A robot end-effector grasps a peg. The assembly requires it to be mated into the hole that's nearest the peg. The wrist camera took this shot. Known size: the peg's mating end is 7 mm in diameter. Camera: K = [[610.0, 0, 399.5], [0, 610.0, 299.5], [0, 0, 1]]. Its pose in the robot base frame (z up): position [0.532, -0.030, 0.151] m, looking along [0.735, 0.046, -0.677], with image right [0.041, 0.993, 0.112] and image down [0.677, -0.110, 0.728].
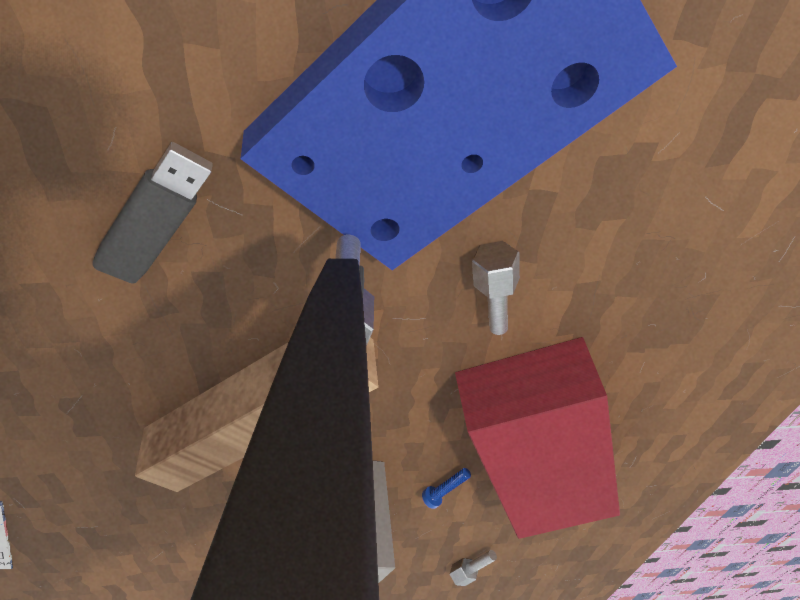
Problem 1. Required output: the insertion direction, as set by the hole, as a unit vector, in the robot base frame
[0.00, 0.00, -1.00]
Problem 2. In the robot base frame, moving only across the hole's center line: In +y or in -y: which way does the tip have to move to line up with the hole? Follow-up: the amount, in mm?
+y, 11.1 mm
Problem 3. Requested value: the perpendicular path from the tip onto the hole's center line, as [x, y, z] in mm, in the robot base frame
[-1.3, 11.1, 0.0]
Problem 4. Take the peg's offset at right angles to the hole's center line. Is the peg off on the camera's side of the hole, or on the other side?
the other side
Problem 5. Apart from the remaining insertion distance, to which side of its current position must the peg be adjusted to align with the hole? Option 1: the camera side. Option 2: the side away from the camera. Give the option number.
1
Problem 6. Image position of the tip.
[348, 244]
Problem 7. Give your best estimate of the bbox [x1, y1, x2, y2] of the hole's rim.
[370, 218, 399, 241]
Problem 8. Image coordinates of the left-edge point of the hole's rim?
[370, 231]
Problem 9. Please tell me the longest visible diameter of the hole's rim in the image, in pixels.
29 px
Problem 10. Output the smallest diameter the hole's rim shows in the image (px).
22 px
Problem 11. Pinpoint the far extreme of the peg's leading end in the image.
[350, 253]
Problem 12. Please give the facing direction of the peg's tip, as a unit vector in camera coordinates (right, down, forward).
[-0.02, -0.66, 0.75]
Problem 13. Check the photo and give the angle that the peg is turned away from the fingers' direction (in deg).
6°
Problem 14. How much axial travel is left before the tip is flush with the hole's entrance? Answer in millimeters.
3.0 mm
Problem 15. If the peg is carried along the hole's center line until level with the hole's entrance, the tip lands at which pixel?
[348, 237]
